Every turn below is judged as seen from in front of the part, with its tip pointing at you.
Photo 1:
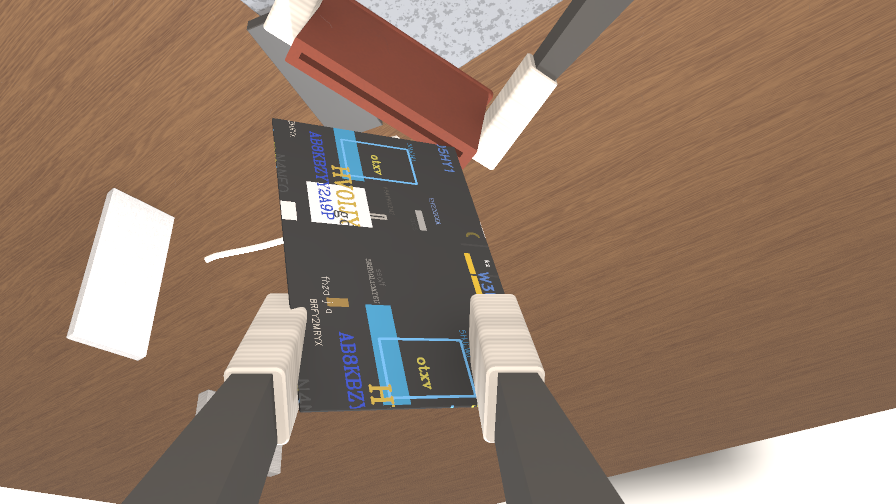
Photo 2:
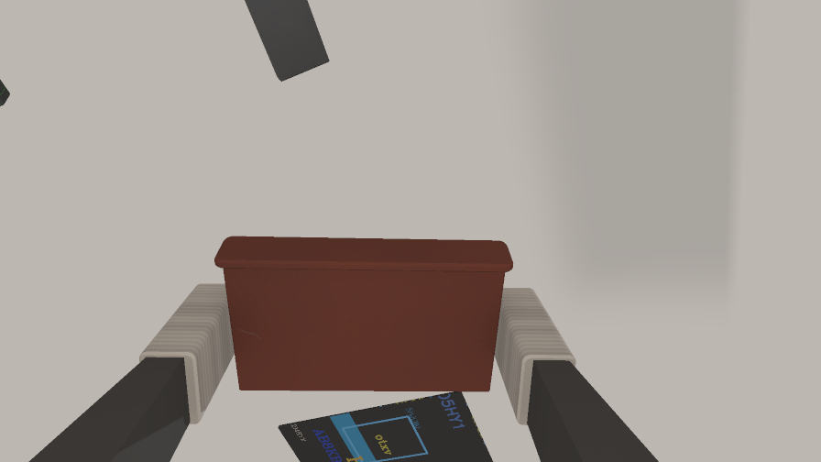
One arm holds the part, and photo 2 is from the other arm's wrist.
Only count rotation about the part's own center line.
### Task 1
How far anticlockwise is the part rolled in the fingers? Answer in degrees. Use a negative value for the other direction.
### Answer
20

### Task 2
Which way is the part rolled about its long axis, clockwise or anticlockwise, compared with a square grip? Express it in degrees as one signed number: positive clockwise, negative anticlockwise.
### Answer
-20
